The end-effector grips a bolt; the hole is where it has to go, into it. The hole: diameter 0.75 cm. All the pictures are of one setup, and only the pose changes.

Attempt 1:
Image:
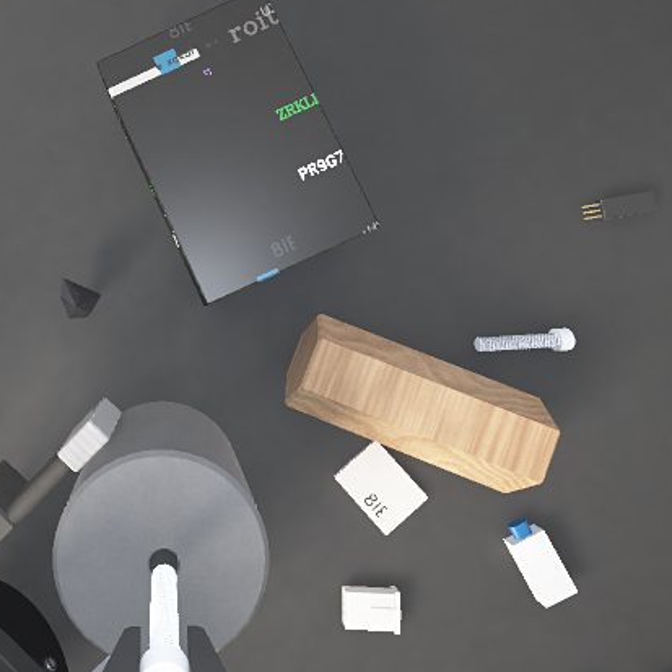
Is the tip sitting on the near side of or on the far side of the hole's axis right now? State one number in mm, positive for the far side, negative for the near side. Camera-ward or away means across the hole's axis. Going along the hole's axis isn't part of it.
0

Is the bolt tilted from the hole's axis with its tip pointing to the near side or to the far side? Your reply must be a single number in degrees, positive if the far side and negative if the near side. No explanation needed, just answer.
0

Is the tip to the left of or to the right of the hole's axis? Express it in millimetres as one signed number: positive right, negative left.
0

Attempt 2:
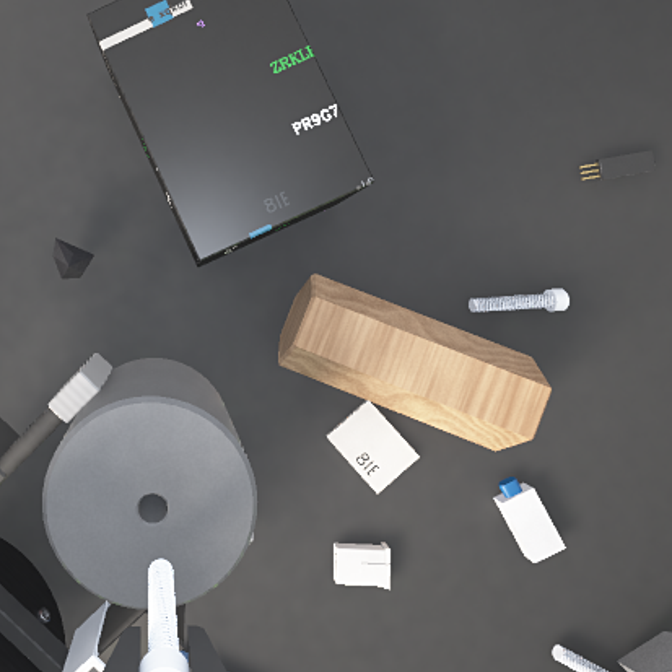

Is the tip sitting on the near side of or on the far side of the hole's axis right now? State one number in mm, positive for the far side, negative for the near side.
12

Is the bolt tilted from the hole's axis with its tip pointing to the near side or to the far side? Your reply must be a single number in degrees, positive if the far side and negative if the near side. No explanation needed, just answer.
-1

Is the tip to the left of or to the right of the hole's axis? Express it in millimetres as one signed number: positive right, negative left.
2
